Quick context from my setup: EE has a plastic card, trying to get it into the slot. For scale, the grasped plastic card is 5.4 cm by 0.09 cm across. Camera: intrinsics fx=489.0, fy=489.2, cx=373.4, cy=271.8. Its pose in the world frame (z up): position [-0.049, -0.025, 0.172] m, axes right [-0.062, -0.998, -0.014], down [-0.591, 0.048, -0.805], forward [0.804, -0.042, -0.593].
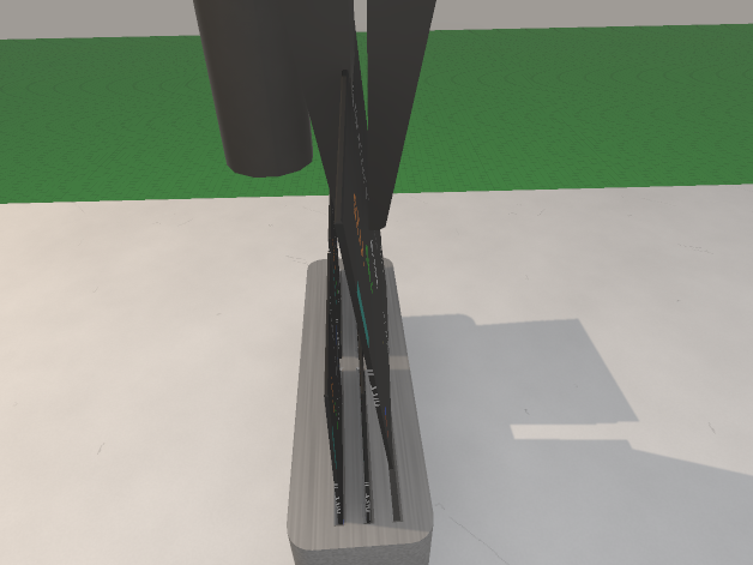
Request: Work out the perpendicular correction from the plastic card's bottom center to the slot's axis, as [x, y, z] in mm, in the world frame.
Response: [1.5, -0.4, 0.0]
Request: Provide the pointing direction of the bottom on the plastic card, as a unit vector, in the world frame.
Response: [0.27, -0.09, -0.96]
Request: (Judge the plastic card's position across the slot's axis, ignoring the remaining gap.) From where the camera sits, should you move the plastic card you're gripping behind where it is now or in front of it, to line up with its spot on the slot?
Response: Behind
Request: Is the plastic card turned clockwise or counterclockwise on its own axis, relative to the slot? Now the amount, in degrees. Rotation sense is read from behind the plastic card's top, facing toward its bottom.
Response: clockwise, 4°
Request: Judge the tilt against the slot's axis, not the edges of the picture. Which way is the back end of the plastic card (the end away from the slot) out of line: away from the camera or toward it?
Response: Toward it
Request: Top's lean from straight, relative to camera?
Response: 16° toward the camera.
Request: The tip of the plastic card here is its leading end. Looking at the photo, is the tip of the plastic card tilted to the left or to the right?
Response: To the right.
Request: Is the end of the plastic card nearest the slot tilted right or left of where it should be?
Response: right
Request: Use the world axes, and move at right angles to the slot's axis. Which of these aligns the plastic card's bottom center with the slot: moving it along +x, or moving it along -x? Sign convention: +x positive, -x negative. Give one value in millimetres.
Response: 1
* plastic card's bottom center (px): [387, 366]
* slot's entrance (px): [388, 432]
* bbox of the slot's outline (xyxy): [379, 367, 400, 518]
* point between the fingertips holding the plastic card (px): [362, 224]
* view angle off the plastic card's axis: 27°
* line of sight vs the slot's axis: 36°
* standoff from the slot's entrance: 31 mm
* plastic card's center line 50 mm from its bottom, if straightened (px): [388, 205]
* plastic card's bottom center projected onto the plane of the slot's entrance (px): [387, 436]
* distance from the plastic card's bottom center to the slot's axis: 2 mm
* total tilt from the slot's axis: 17°
